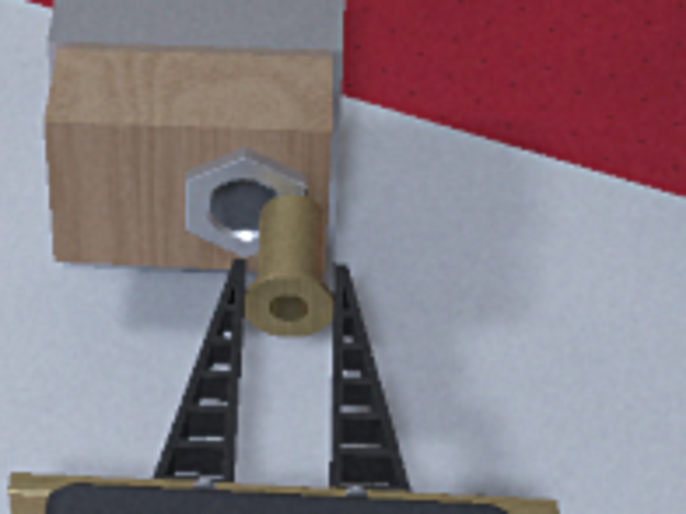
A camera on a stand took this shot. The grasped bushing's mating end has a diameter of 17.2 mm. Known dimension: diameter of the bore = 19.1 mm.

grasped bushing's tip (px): (292, 217)
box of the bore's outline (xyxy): [209, 182, 280, 235]
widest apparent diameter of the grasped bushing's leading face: 65 px
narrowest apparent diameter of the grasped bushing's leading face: 45 px
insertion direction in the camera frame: [0.09, -0.63, 0.78]
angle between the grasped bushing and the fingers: 0 degrees
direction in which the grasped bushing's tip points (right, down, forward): [0.09, -0.67, 0.74]
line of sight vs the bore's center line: 43 degrees
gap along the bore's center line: 0.6 mm
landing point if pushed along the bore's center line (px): (292, 215)
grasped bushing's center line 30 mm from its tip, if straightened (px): (289, 298)
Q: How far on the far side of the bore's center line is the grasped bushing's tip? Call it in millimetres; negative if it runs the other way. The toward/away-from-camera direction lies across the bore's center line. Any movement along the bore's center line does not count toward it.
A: 1.3
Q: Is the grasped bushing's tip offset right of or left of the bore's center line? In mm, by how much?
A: right, 12.6 mm
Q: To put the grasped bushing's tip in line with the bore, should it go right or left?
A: left
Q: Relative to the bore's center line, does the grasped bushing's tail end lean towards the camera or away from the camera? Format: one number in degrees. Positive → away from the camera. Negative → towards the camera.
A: 3
